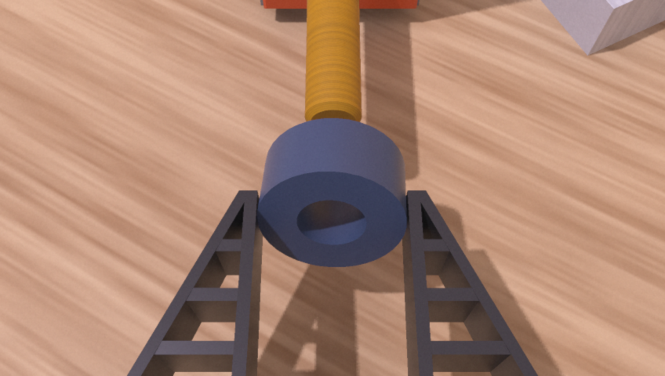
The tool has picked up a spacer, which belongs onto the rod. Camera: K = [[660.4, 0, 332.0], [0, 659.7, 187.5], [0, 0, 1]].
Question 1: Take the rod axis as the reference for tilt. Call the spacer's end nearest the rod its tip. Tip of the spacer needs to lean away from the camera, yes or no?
No
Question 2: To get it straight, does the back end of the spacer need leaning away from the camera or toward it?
Away from the camera
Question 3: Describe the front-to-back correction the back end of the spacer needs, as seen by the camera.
Leaning away from the camera
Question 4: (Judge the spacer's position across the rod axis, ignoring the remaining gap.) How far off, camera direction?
0.8 mm too close to the camera.
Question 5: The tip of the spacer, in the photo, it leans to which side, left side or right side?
right
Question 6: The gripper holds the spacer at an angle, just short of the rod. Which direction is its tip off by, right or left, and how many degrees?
Right, 2.9 degrees
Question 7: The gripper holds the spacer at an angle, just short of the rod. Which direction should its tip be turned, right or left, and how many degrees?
Left, 2.9 degrees
